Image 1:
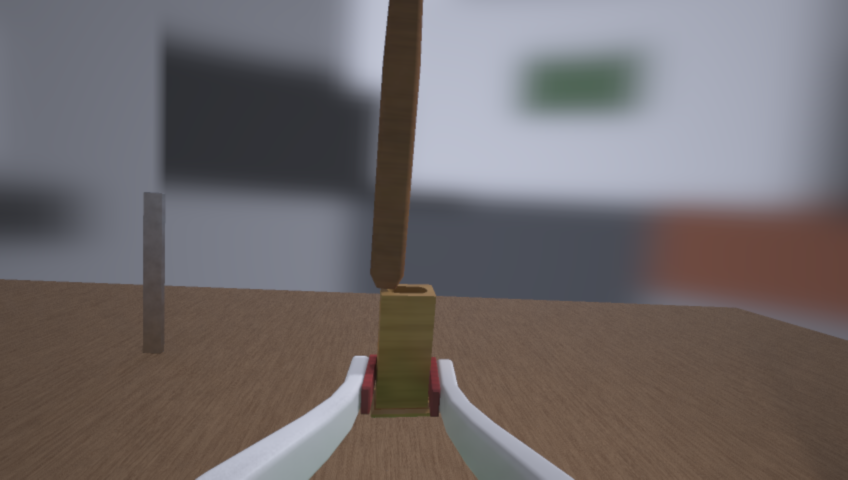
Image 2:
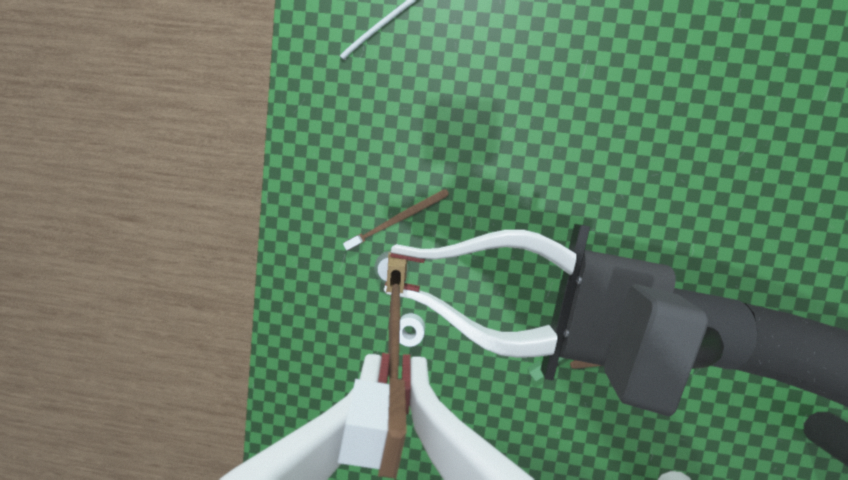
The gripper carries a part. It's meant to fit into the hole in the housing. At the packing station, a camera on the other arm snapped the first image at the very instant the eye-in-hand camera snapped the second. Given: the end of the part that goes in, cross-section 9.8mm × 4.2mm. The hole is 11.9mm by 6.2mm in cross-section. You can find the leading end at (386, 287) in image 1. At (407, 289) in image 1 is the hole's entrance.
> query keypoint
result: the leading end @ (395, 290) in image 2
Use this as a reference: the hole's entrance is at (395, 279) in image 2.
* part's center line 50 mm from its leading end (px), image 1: (398, 108)
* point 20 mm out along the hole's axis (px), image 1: (411, 223)
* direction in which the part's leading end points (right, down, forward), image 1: [-0.09, 0.97, 0.24]
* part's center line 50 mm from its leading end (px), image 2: (394, 317)
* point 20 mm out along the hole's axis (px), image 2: (394, 288)
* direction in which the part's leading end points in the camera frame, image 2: [-0.07, -0.11, 0.99]
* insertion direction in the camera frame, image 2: [-0.04, -0.13, 0.99]
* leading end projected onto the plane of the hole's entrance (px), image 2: (395, 290)
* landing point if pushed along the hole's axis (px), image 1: (385, 289)
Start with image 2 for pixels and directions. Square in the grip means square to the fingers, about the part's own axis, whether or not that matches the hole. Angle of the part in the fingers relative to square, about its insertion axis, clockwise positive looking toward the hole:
+8°
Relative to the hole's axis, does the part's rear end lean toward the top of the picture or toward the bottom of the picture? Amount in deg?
up, 1°
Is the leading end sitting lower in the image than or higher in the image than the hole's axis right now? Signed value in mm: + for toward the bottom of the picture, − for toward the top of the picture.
+6.4
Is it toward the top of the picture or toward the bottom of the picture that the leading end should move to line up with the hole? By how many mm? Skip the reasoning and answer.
up, 6.4 mm
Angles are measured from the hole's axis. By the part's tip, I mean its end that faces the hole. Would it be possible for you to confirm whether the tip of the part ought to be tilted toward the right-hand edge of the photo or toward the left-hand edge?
It ought to be tilted toward the right-hand edge.
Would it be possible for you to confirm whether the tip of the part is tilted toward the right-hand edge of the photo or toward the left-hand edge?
It is tilted toward the left-hand edge.
